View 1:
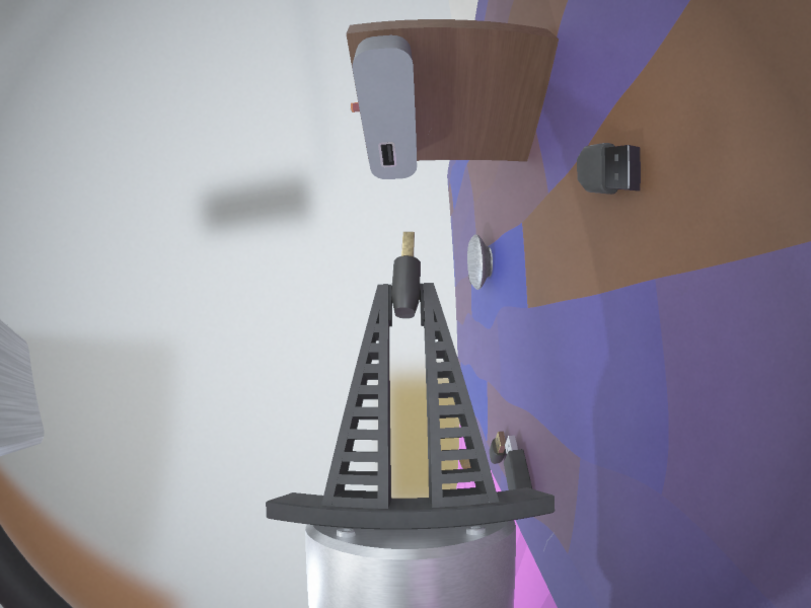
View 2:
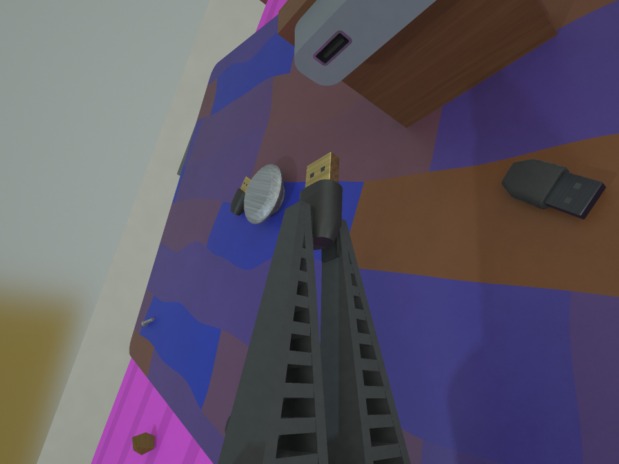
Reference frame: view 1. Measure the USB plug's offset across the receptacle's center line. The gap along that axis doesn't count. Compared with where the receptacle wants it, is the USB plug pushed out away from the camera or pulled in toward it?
Pushed out

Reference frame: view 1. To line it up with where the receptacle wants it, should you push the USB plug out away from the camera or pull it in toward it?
Pull in

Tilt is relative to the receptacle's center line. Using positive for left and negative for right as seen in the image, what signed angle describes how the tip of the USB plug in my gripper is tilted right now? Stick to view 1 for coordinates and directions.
-4°

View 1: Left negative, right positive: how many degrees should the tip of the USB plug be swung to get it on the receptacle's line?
-4°

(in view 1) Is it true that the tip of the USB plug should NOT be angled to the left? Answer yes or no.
no

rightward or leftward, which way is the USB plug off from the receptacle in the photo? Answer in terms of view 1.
rightward

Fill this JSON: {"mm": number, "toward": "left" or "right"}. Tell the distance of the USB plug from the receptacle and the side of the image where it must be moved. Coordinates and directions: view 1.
{"mm": 8, "toward": "left"}

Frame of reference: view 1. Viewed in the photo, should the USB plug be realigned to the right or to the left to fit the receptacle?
Left

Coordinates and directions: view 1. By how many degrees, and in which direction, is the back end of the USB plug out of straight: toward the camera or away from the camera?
2°, away from the camera
